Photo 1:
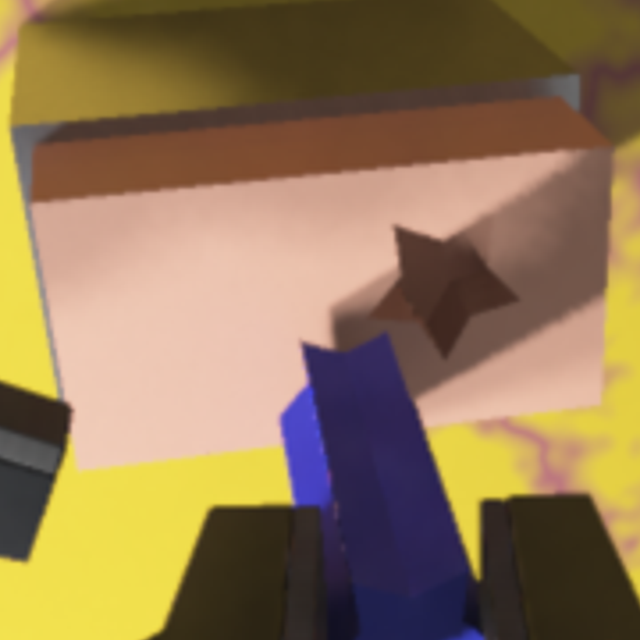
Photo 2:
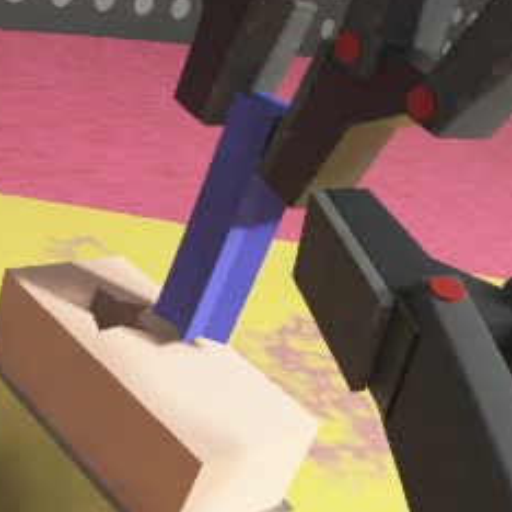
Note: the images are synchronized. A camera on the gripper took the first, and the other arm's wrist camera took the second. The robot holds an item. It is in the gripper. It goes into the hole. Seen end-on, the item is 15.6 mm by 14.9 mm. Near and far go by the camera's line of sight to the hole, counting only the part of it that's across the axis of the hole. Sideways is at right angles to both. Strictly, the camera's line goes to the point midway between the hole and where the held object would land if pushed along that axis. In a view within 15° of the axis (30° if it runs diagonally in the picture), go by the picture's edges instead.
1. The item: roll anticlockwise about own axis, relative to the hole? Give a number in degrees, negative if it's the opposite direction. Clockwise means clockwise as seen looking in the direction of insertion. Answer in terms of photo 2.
0
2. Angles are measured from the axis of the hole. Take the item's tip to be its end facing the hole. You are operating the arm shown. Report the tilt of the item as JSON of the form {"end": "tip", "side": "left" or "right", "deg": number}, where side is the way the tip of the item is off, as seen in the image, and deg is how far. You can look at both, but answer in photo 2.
{"end": "tip", "side": "left", "deg": 3}
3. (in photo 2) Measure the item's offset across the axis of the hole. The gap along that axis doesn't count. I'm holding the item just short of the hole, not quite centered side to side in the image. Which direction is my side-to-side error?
Rightward.
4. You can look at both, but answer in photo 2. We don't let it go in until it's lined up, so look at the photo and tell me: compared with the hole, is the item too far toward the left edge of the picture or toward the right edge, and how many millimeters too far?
Toward the right edge, 15.5 mm
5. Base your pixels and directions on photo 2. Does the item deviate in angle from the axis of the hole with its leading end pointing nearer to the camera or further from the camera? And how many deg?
1 degree further
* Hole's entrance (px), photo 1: (444, 284)
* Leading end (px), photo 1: (346, 389)
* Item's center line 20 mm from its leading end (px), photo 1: (371, 482)
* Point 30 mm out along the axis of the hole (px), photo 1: (516, 407)
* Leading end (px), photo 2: (191, 323)
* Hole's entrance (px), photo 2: (112, 311)
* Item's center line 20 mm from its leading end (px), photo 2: (229, 233)
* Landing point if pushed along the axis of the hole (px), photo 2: (186, 338)
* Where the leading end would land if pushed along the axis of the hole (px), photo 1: (341, 375)
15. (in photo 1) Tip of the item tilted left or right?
Right
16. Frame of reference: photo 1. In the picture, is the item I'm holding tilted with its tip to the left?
No
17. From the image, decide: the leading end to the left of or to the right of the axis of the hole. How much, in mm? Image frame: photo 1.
14.8 mm left
